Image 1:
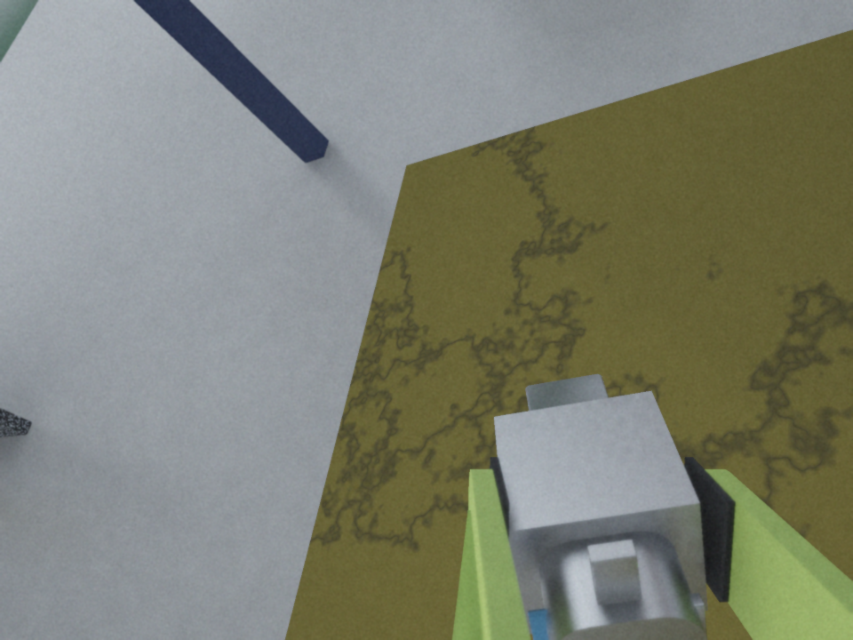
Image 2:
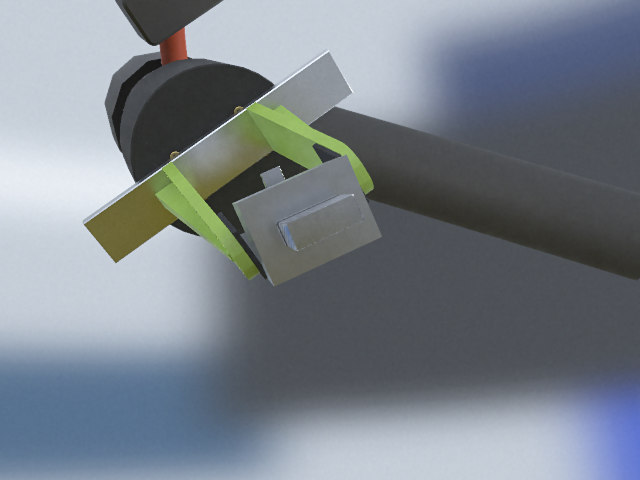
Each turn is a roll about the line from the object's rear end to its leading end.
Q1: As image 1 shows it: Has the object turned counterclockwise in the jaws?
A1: yes
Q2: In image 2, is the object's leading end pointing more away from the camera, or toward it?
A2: toward
